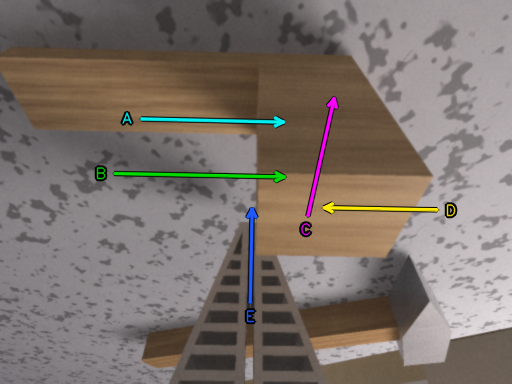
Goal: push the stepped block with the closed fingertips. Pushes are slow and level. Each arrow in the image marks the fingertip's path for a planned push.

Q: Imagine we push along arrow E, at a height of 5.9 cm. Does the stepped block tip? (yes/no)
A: yes
